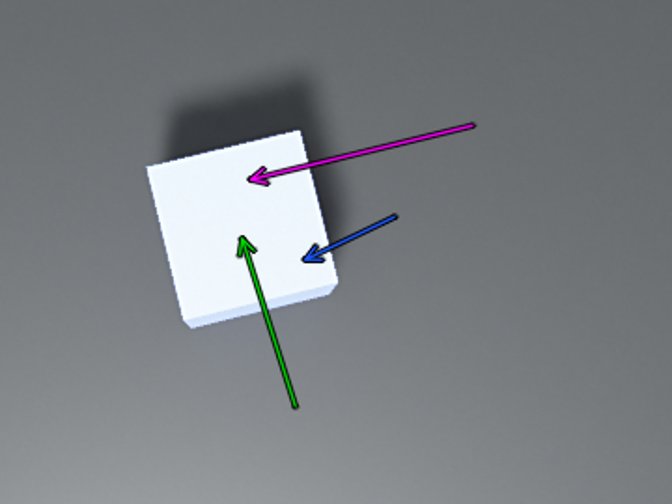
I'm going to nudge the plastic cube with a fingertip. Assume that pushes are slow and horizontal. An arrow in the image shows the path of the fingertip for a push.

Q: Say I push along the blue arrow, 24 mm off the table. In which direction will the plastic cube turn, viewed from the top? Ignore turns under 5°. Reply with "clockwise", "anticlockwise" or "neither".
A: clockwise
